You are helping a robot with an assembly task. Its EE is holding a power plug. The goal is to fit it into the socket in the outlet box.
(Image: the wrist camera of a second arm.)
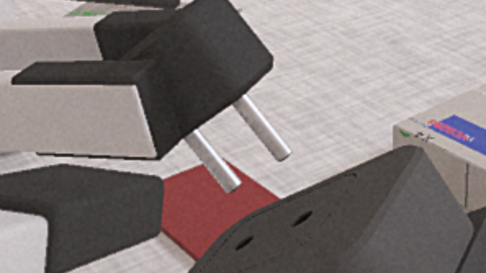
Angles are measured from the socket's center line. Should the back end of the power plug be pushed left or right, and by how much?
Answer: Right, 4°

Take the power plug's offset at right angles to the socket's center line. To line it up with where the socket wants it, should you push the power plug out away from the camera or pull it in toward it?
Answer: Pull in

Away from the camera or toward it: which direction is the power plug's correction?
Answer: Toward the camera.

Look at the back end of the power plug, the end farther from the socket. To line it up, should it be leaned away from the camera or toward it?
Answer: Toward it

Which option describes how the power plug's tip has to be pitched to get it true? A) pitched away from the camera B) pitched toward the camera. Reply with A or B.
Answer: A

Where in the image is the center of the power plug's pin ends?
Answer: (260, 173)

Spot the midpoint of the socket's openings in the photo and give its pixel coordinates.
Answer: (272, 231)

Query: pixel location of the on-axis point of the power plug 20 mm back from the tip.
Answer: (207, 108)

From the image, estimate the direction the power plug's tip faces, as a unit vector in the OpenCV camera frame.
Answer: [0.62, 0.78, 0.10]

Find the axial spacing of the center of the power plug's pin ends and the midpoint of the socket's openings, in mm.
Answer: 12.3 mm

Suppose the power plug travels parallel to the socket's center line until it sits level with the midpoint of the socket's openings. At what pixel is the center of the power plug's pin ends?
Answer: (288, 215)

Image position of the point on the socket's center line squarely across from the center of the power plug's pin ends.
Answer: (242, 189)
